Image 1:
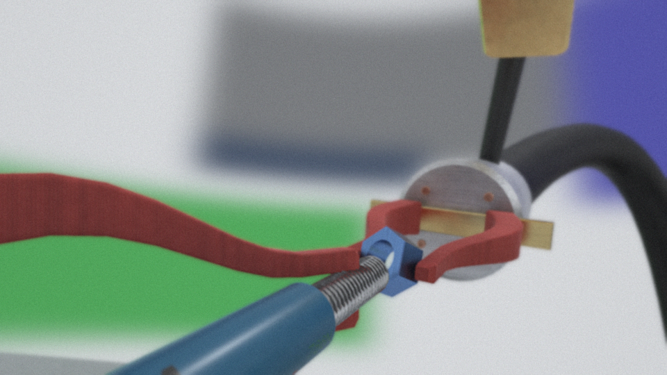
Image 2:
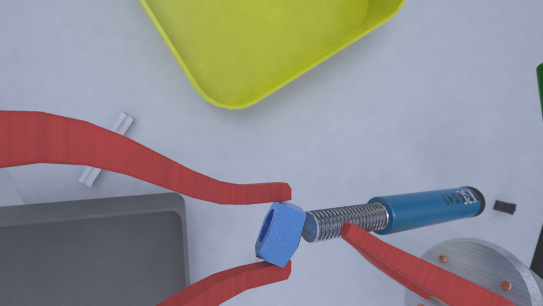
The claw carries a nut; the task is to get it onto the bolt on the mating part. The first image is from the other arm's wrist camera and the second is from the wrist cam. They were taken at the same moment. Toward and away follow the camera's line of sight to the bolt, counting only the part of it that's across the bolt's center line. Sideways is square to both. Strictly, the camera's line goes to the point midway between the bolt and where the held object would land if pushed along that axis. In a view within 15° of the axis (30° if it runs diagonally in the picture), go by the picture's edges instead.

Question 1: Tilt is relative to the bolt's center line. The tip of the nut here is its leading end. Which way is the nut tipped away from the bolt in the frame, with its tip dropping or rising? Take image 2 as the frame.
dropping
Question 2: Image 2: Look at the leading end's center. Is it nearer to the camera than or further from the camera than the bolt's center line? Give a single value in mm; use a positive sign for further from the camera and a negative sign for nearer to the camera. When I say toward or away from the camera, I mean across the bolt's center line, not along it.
-2
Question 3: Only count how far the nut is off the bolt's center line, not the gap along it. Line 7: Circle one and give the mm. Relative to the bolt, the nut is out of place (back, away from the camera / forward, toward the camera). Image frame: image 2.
Forward, toward the camera, 2 mm
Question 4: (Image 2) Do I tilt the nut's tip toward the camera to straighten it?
No.
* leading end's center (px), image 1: x=379, y=257
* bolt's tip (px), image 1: x=372, y=273
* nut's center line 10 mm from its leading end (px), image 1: x=397, y=265
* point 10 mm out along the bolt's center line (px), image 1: x=384, y=266
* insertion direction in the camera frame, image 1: [-0.48, 0.07, -0.87]
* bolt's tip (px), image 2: x=307, y=227
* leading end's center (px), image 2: x=293, y=236
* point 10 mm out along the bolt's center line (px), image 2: x=285, y=230
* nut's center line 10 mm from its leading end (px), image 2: x=266, y=225
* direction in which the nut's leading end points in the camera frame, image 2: [0.91, 0.40, 0.09]
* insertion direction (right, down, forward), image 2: [0.85, 0.00, 0.53]
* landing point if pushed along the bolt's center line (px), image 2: x=313, y=233
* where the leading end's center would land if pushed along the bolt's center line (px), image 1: x=368, y=263
